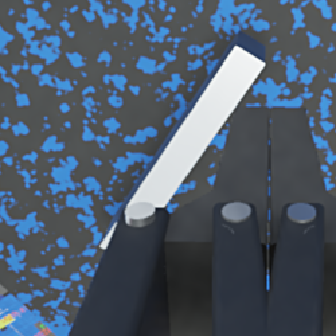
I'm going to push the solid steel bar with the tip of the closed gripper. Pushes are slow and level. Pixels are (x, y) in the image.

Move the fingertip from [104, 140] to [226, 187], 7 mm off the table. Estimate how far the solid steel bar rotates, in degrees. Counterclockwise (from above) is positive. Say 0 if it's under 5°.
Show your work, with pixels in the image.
In the image, it goes mostly right.
The center of mass is at [181, 148]. Projected to the push's height, it's at [183, 141].
The push's line passes below the center of mass.
Pushing right, below the center of mass, turns it counterclockwise.
Answer: 42
